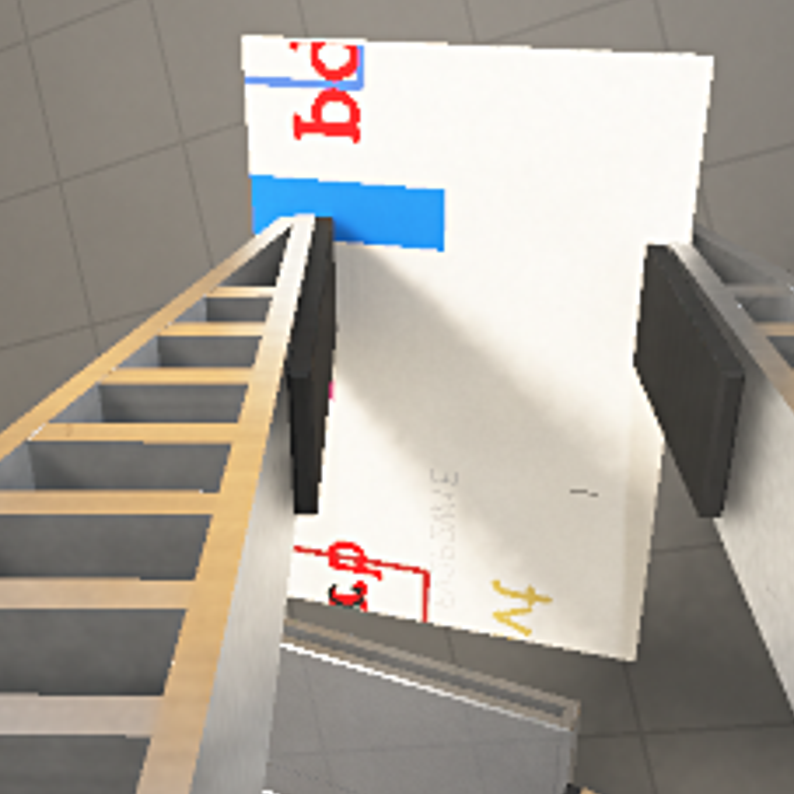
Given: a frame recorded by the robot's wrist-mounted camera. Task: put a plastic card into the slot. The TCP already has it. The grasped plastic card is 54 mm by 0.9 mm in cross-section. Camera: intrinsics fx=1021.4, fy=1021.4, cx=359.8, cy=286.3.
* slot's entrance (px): [386, 659]
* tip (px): [448, 625]
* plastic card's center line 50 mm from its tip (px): [456, 327]
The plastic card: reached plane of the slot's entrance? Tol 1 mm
no
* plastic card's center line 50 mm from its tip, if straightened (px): [456, 327]
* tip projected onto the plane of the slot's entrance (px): [447, 669]
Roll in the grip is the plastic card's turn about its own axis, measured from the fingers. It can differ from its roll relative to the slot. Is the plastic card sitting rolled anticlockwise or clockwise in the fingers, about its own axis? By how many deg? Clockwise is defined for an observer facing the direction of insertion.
clockwise, 14°
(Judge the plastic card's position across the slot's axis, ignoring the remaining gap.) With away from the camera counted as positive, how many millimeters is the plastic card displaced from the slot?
-1.7 mm
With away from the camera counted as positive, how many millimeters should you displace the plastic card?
1.7 mm
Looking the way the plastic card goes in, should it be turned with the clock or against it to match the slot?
With it
